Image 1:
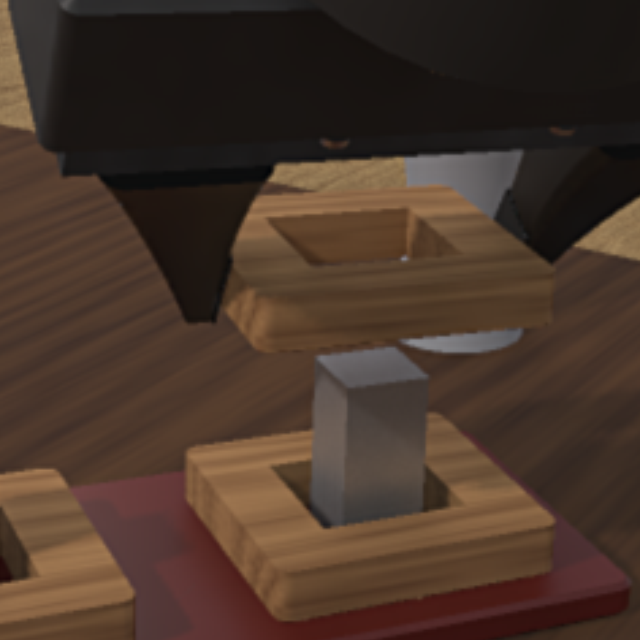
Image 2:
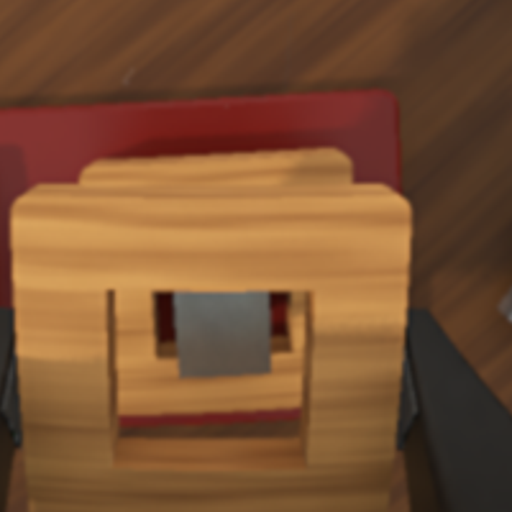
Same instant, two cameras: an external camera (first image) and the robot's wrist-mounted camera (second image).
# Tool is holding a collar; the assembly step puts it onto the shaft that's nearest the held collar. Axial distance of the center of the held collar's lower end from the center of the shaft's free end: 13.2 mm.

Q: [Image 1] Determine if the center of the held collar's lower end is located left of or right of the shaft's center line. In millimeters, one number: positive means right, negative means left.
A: -2
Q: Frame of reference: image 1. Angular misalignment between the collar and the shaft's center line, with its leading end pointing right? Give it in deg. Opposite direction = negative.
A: 0
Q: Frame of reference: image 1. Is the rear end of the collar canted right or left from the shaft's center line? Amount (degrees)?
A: 0°
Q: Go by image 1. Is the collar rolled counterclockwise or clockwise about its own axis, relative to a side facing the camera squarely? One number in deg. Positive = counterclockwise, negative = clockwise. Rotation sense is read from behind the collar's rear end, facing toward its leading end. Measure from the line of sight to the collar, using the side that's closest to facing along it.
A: 20
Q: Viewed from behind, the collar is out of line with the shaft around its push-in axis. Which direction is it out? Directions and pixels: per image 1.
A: Clockwise
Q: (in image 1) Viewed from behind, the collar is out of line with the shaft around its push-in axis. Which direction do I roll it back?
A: Counterclockwise
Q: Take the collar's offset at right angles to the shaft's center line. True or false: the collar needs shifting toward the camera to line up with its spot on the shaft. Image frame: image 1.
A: True
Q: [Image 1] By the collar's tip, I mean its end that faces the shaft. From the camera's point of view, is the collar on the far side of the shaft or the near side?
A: The far side
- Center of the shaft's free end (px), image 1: (371, 366)
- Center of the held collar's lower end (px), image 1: (360, 287)
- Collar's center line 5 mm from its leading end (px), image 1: (361, 257)
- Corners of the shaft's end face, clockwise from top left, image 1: (315, 356), (394, 346), (429, 377), (347, 388)
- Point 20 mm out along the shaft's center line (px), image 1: (376, 248)
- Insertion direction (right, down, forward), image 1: [-0.07, 0.95, 0.30]
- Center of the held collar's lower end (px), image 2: (210, 359)
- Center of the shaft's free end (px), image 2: (223, 334)
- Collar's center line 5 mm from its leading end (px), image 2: (209, 374)
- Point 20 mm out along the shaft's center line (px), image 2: (225, 390)
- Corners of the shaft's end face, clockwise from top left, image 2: (173, 293), (268, 288), (271, 373), (179, 378)
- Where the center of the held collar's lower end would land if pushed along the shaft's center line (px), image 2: (210, 325)
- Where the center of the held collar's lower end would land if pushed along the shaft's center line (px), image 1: (357, 364)
